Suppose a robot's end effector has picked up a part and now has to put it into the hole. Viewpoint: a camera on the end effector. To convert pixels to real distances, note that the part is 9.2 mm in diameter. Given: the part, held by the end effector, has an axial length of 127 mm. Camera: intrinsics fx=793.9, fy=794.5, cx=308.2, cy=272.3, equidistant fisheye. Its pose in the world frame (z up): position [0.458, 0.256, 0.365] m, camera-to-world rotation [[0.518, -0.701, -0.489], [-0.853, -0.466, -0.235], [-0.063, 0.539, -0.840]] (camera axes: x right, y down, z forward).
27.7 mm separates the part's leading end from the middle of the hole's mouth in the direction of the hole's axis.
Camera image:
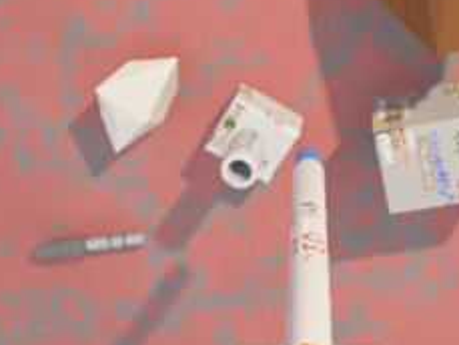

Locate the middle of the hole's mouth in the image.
(239, 171)
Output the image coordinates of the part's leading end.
(308, 158)
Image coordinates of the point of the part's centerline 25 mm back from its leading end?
(308, 187)
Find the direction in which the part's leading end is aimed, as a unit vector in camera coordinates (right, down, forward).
[0.00, -0.47, 0.88]
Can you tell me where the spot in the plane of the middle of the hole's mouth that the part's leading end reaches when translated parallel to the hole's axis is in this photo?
(313, 126)
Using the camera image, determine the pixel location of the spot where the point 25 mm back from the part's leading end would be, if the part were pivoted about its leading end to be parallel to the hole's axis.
(303, 193)
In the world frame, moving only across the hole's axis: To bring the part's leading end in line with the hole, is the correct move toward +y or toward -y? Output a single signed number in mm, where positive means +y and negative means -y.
13.8
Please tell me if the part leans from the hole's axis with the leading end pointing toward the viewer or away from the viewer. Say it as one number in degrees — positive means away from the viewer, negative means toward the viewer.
5
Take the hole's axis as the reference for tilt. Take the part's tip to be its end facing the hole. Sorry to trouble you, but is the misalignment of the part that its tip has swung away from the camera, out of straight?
Yes
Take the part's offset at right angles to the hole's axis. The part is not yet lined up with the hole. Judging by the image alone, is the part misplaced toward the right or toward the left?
Toward the right
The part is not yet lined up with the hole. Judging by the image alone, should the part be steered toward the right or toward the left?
Toward the left
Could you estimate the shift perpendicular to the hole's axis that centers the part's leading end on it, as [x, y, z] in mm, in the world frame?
[-30.0, 13.8, 0.0]
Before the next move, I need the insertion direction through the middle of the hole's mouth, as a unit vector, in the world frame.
[0.00, 0.00, -1.00]
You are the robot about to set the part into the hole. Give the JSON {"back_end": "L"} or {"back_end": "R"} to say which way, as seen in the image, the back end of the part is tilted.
{"back_end": "R"}
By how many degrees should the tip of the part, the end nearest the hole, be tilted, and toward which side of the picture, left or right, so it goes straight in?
2° to the right
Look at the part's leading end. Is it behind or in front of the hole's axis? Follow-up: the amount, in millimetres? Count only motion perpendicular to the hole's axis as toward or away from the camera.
In front, 24.4 mm
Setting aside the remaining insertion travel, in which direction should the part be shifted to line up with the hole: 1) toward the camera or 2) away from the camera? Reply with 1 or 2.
2
